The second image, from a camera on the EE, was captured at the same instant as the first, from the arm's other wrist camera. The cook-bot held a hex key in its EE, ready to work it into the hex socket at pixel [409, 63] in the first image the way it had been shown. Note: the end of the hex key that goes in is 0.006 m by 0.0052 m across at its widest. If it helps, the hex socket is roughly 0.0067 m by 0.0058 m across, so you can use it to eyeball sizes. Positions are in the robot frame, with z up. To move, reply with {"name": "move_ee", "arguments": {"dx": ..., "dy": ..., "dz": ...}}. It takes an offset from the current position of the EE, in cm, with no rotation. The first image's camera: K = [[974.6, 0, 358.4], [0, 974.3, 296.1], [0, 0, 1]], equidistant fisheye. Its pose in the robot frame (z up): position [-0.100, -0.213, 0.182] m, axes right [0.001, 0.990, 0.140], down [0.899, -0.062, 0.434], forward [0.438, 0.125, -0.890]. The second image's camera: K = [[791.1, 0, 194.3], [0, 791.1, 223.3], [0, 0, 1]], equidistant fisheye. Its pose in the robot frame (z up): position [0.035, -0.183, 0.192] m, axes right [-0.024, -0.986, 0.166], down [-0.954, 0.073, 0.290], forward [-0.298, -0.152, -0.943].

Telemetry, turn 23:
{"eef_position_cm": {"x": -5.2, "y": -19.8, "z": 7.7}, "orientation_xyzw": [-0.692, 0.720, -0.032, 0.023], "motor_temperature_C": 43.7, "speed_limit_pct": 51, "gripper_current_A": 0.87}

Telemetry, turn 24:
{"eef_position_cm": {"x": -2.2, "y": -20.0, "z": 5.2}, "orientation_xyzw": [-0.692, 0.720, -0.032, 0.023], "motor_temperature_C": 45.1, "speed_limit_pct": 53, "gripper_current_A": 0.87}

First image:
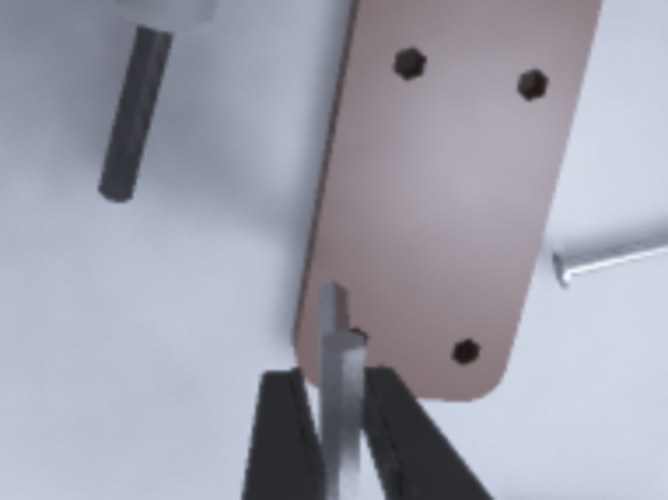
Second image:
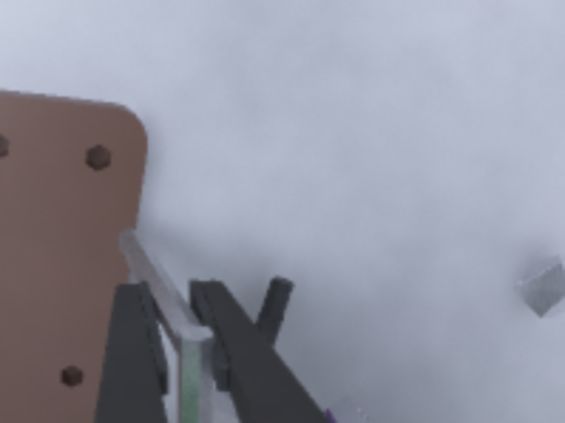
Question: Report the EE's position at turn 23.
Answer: {"x": -5.2, "y": -19.8, "z": 7.7}
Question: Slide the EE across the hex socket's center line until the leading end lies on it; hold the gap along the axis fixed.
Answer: {"name": "move_ee", "arguments": {"dx": -4.0, "dy": 1.6, "dz": 0.0}}
